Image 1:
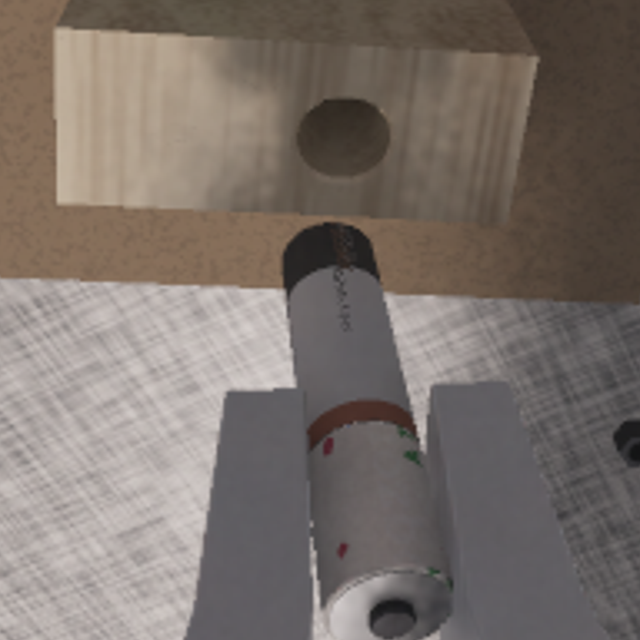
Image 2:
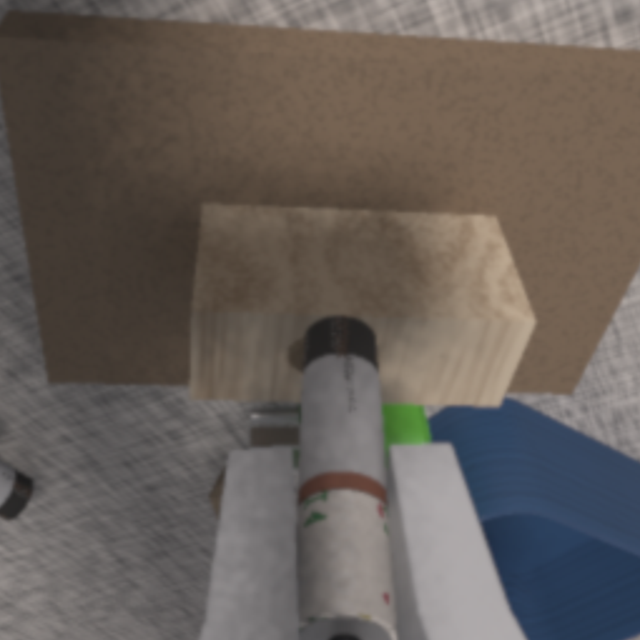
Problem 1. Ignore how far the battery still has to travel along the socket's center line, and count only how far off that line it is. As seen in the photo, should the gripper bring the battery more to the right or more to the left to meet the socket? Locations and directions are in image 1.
It should bring it more to the right.
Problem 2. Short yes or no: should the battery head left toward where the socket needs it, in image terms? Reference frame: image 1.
No
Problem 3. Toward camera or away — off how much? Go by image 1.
16 mm away from the camera.
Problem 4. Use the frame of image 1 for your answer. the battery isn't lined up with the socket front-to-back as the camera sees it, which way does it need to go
forward, toward the camera
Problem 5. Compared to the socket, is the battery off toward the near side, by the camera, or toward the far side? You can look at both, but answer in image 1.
Toward the far side, 16 mm.
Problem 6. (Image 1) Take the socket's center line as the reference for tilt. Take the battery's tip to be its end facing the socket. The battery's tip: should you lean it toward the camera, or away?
away
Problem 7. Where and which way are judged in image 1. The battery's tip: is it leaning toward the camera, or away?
toward
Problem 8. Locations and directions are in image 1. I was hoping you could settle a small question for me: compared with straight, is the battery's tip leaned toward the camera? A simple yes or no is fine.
Yes
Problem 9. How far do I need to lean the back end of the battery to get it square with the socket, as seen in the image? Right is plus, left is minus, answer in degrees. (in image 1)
-4.1°
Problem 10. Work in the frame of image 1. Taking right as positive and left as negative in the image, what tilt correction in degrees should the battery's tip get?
4.1°
